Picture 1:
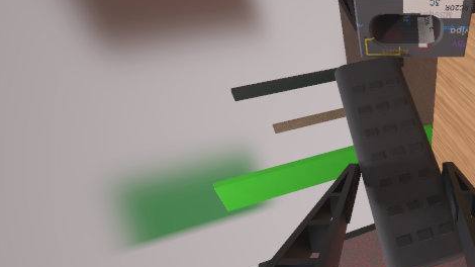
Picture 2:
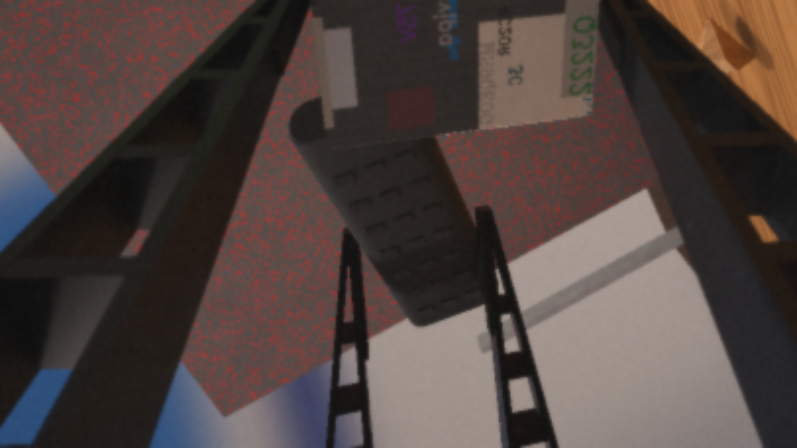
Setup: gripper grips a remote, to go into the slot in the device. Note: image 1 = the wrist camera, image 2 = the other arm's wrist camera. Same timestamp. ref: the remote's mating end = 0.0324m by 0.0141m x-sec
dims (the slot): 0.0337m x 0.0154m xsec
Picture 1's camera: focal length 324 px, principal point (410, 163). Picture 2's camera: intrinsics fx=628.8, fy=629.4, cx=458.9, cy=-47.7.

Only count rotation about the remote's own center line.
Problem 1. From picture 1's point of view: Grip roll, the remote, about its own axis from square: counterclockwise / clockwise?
Clockwise
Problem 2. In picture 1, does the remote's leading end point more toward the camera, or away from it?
Away
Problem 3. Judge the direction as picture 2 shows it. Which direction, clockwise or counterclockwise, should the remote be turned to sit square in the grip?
Clockwise
